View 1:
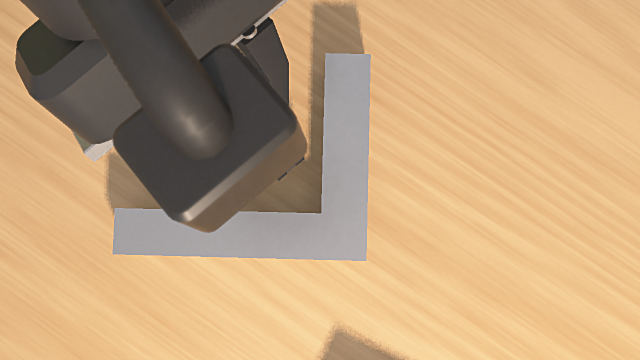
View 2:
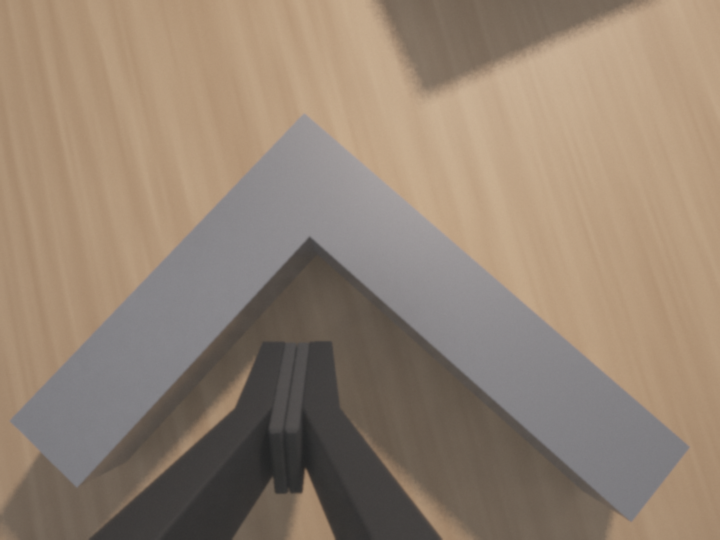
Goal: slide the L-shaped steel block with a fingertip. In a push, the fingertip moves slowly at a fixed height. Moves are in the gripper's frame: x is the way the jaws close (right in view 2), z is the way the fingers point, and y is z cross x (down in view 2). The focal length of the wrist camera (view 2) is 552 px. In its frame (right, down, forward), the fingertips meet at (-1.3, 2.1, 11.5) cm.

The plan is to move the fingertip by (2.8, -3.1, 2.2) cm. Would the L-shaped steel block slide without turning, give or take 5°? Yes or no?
Yes

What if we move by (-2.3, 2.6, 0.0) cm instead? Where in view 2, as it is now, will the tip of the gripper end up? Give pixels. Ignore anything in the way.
(205, 463)

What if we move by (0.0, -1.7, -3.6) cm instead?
(269, 431)

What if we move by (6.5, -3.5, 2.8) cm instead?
(592, 164)
